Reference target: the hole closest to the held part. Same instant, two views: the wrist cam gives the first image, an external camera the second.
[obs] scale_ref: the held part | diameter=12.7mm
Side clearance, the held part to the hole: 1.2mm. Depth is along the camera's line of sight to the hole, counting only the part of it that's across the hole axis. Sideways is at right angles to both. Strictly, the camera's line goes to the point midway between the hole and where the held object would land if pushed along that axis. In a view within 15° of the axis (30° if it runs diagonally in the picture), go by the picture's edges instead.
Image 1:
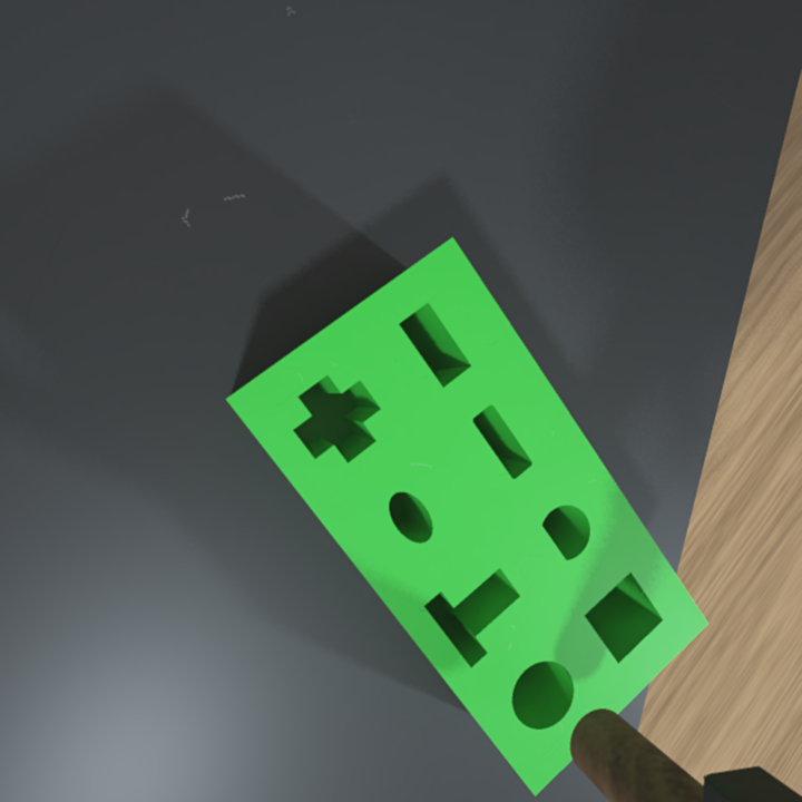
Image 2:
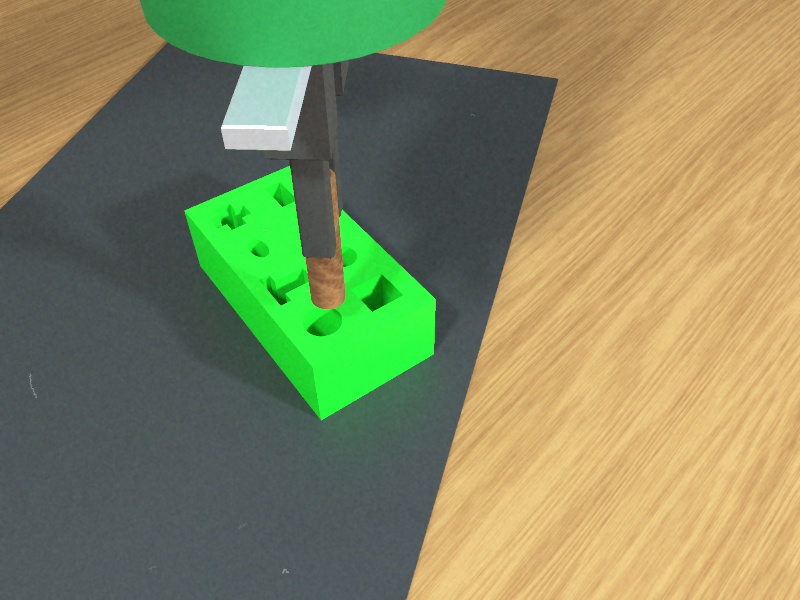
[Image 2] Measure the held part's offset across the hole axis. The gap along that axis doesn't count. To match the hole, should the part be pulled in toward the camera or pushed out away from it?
Pushed out
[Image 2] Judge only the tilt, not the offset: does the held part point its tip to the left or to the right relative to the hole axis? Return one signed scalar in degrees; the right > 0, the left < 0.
0
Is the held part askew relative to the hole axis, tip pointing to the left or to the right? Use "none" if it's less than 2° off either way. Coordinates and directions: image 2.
none
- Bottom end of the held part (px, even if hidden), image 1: (595, 737)
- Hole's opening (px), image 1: (543, 695)
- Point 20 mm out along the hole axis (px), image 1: (594, 745)
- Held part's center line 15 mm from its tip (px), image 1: (643, 783)
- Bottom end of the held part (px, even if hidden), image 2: (328, 298)
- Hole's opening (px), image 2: (322, 321)
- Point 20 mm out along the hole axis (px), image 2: (317, 284)
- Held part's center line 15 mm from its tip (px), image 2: (325, 269)
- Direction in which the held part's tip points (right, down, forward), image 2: [0.01, 0.68, 0.73]
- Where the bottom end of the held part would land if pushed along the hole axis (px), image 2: (331, 325)
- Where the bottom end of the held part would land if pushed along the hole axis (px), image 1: (558, 701)
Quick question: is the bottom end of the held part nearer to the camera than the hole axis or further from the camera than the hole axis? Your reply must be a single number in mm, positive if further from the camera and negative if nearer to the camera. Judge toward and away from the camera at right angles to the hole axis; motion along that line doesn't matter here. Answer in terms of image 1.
+3.9
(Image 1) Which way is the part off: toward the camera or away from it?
Away from the camera, 3.9 mm.
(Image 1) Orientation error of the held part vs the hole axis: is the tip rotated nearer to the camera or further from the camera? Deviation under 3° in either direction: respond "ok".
ok
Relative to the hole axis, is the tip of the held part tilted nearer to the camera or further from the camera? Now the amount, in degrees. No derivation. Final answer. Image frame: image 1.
0°
